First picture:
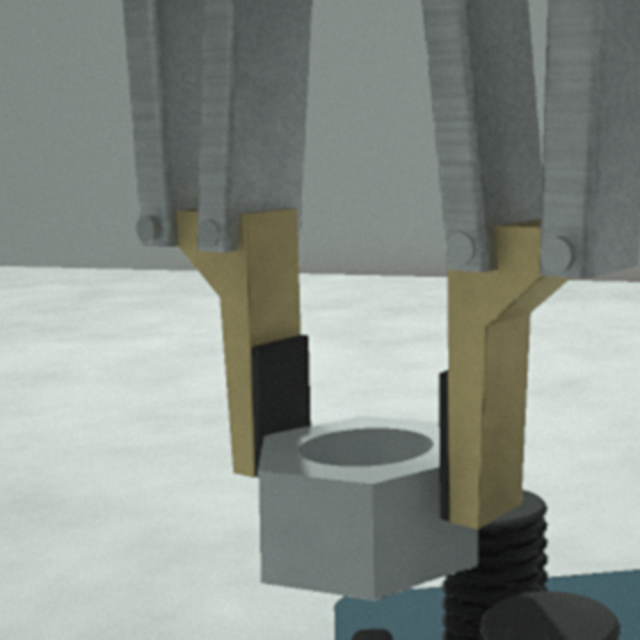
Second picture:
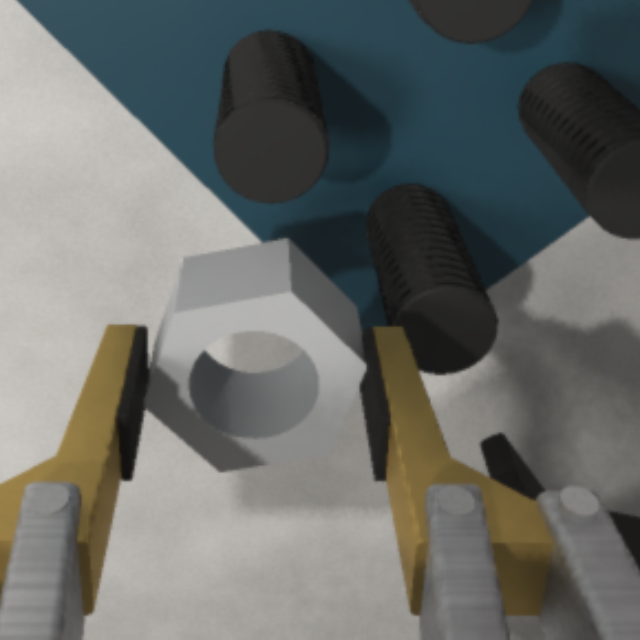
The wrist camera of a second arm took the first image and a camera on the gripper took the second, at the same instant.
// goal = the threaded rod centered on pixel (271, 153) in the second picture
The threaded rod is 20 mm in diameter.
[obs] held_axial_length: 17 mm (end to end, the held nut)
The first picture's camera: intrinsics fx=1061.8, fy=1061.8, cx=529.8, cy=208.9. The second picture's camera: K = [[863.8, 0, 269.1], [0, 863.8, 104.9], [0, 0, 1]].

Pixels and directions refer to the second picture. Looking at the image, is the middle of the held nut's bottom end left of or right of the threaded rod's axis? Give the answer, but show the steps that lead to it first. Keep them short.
Leading end at (254, 324), threaded rod at (271, 153)
Gap along the axis ≈ 1.6 mm
Pushed straight on, it lands at (254, 319)
Its miss has a component of 17.2 px left
Scale that way ≈ 5.74 px/mm
Offset = 17.2 / 5.74 = 3.0 mm
Answer: left
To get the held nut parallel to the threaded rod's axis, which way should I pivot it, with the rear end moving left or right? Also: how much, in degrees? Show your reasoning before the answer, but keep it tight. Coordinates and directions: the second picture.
Leading end at (254, 324)
10 mm back along its center line: (254, 359)
If it were straight, that would be at (254, 359)
The difference has a component of 0.0 px right
At about 5.95 px/mm, that's 0.0 / 5.95 = 0.0 mm
Its rear end leans asin(0.0 / 10) = 0° that way
Answer: 0°
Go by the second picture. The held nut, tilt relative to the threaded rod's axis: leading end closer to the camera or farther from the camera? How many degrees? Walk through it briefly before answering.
Leading end at (254, 324)
10 mm back along its center line: (254, 359)
If it were straight, that would be at (254, 359)
The difference has a component of 0.0 px closer to the camera
At about 4.97 px/mm, that's 0.0 / 4.97 = 0.0 mm
Its rear end leans asin(0.0 / 10) = 0° that way
Answer: 0°
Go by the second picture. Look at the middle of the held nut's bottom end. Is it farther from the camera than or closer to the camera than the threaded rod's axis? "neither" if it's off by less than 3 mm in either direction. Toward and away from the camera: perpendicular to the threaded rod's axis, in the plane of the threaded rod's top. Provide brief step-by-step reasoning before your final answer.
The second picture: leading end at (254, 324), threaded rod at (271, 153)
The first picture: leading end at (368, 551), threaded rod at (494, 502)
Let g be the gap along the axis, d the offset away from the second picture's camera, and s the offset to the right in the second picture
s ≈ -3.0 mm
In the second picture it looks 30.3 mm out along the axis: 0.4 g + 0.92 d + 0.02 s = 30.3
In the first picture it looks -7.1 mm out along the axis: 0.94 g - 0.28 d - 0.18 s = -7.1
Solving: g = 1.5 mm, d = 32.3 mm
Answer: farther
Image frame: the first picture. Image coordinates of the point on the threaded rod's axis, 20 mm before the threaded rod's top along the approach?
(493, 395)
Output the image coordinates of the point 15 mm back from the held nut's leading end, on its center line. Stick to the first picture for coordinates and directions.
(366, 458)
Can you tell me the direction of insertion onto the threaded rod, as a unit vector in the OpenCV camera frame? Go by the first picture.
[0.00, 1.00, 0.07]
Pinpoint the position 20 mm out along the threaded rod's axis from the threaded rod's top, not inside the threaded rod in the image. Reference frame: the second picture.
(272, 208)
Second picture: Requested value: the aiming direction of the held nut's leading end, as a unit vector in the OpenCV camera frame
[-0.01, -0.35, 0.94]
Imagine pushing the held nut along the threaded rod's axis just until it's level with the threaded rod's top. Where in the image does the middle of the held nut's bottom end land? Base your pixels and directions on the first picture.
(368, 561)
